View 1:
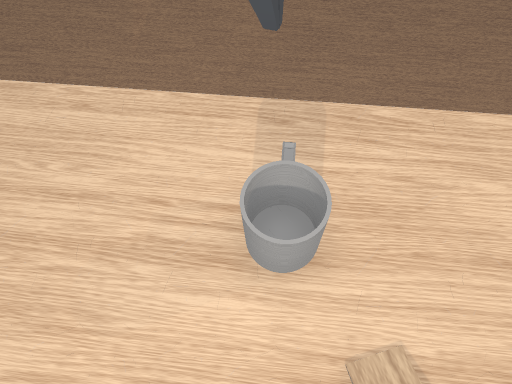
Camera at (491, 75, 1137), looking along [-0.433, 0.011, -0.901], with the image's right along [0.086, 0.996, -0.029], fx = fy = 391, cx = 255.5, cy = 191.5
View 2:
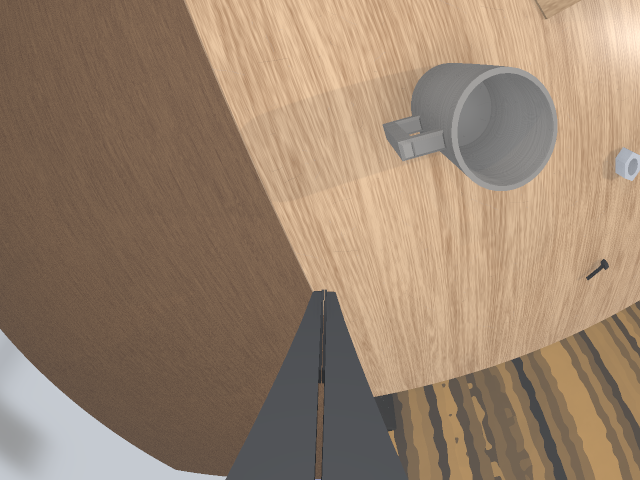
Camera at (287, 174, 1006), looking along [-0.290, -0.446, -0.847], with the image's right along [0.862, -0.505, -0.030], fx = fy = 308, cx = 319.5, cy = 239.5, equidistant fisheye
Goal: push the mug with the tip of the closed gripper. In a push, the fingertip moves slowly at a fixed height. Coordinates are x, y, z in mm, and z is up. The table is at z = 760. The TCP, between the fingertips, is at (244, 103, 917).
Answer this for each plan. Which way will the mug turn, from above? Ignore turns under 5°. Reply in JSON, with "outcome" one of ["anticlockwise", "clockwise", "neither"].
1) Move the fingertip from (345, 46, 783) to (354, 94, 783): {"outcome": "neither"}
